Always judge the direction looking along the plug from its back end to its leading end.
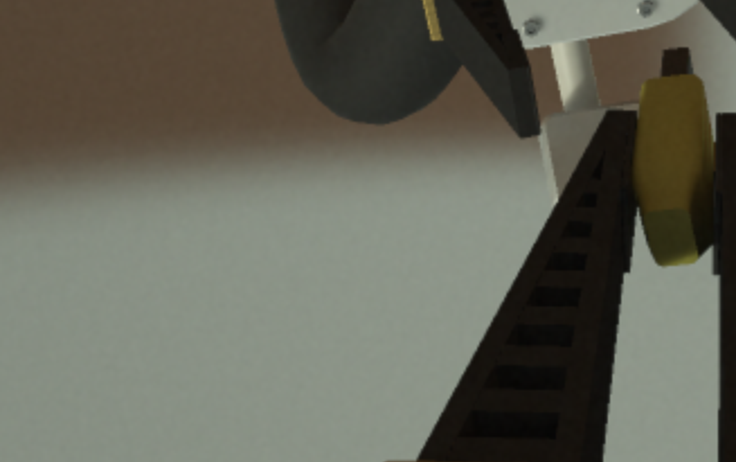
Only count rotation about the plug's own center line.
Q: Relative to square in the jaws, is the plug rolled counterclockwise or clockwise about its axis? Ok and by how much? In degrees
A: counterclockwise, 10°
